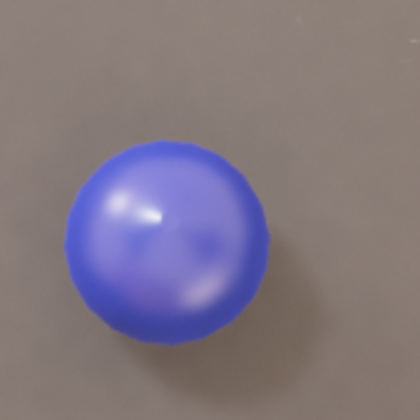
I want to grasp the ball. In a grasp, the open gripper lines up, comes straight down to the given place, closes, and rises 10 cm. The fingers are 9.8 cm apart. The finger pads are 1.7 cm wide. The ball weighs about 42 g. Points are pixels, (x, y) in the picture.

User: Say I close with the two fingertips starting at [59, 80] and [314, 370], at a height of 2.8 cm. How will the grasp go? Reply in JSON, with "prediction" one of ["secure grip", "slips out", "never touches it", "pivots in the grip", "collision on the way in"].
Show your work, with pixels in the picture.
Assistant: Way in: clear.
The fingers overlap it by 2.3 cm from their tips.
Width at the pads: 5.0 cm
Once gripped, the pads press on it about 10° from head-on.
Weight: about 42 g
Center of mass: [166, 243], 0.6 cm horizontally from the middle of where it's gripped
The pads can hold that.
Answer: {"prediction": "secure grip"}
